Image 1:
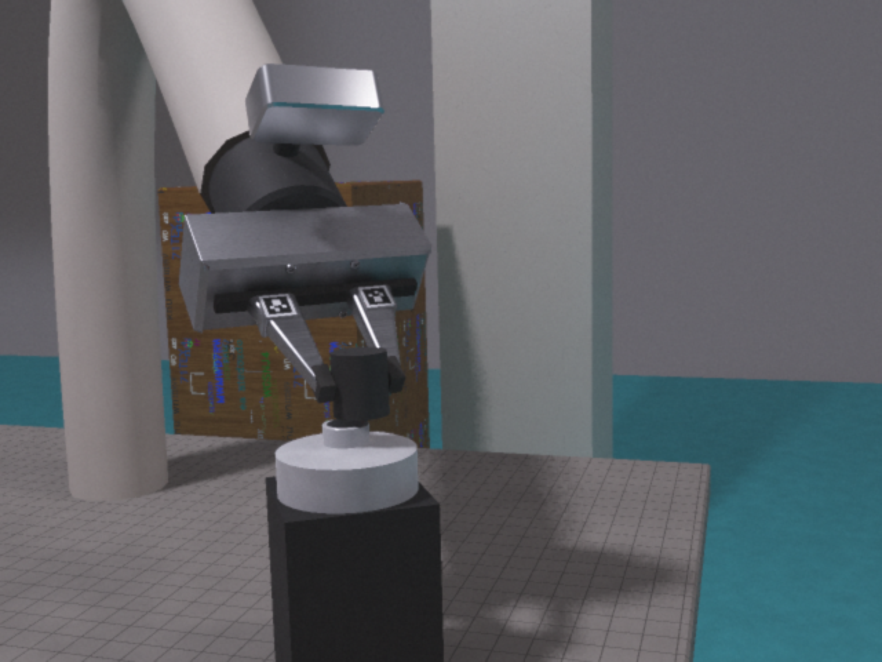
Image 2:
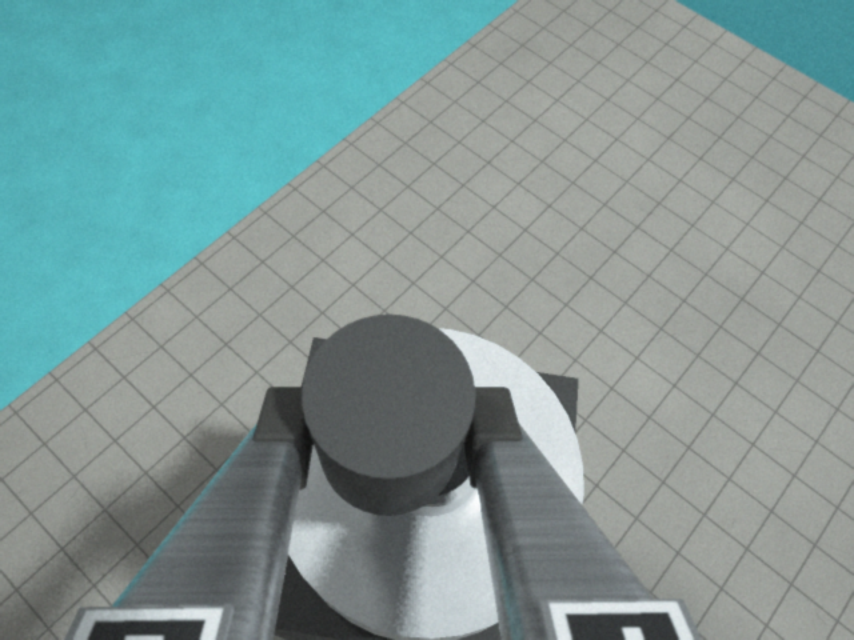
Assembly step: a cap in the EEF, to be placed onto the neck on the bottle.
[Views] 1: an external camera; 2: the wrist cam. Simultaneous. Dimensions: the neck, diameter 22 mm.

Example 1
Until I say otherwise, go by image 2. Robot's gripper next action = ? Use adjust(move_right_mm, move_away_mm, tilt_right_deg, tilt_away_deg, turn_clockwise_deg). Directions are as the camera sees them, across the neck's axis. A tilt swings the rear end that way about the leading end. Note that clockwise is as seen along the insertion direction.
adjust(8.2, 0.5, -1, 1, 0)
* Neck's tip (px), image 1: (345,423)
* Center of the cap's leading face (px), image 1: (361,414)
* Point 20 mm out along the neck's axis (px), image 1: (343,381)
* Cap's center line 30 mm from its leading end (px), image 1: (358,352)
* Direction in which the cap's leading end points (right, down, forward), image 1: [0.04, 0.99, 0.14]
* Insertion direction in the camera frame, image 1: [0.03, 0.99, 0.15]
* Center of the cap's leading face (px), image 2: (389,445)
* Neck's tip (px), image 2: (431,450)
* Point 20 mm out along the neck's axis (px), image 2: (436,416)
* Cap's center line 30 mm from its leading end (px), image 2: (389,392)
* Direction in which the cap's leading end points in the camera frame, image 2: [-0.05, 0.43, 0.90]
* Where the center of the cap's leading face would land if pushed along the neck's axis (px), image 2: (389,450)
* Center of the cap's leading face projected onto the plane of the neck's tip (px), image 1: (362,421)
